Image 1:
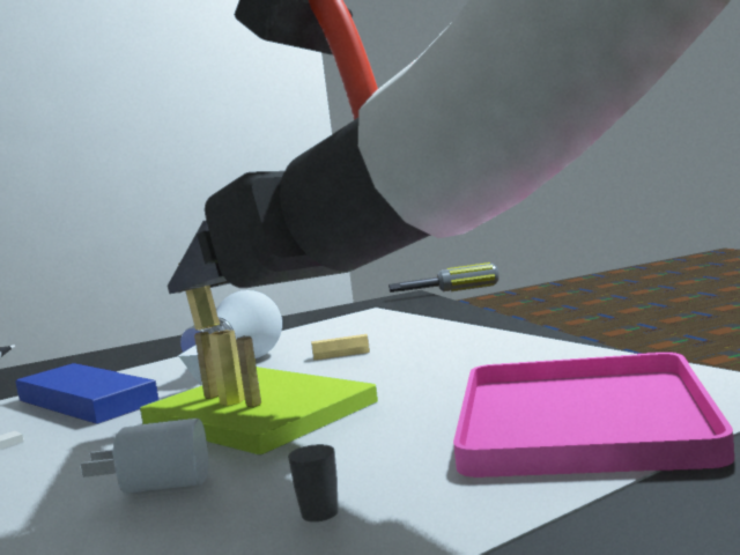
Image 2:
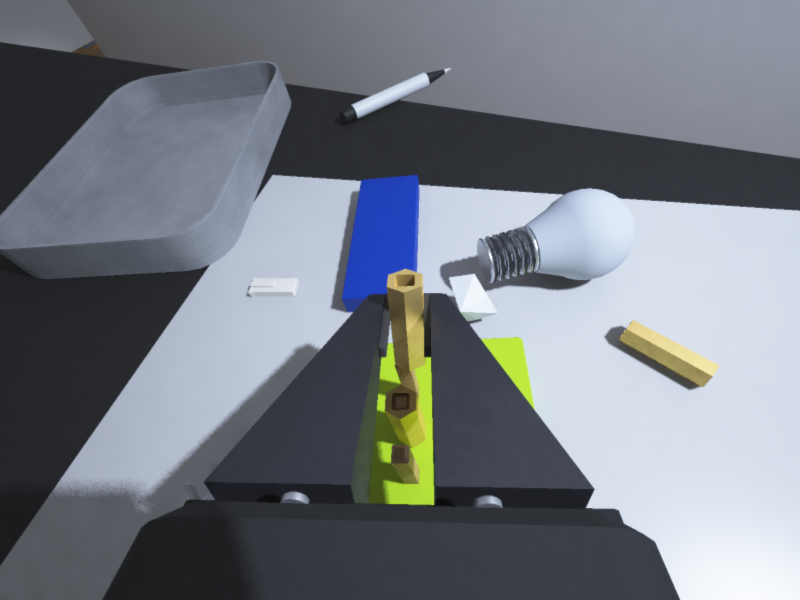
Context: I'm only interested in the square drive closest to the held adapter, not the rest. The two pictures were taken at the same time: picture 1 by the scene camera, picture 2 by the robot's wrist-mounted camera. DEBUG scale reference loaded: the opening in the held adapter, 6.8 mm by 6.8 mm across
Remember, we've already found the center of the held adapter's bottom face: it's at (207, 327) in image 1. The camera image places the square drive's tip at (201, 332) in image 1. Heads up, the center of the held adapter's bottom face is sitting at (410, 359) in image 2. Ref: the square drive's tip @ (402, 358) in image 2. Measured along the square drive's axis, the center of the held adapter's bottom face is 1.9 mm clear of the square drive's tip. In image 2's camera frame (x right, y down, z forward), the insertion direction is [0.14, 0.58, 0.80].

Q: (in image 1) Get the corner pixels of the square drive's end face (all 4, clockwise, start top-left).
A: (194, 333), (202, 330), (208, 331), (200, 333)
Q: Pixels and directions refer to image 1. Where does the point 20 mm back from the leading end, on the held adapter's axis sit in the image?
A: (198, 292)
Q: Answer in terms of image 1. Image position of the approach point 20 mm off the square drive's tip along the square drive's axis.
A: (195, 296)
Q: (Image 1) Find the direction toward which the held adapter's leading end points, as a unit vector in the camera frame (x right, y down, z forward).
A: [0.27, 0.96, -0.09]
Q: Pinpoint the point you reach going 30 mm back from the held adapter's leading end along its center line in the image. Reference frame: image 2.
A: (406, 300)
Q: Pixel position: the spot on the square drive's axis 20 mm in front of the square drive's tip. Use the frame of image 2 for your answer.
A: (394, 333)
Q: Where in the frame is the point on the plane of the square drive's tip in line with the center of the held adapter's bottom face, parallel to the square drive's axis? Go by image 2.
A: (411, 361)
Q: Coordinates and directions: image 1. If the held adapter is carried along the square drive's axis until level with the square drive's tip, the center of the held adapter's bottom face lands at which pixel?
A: (208, 330)
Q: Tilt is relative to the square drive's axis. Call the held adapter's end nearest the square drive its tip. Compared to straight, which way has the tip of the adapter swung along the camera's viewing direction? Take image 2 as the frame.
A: Toward the camera
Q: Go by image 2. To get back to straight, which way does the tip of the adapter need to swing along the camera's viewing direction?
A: Away from the camera
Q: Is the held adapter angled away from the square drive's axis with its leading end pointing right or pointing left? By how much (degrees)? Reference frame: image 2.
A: left, 8 deg
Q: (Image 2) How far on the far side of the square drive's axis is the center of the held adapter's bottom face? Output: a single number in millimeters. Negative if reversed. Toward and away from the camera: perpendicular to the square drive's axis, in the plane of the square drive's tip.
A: -2.4
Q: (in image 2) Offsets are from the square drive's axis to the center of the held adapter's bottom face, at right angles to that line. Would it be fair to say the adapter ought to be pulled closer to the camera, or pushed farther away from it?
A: pushed
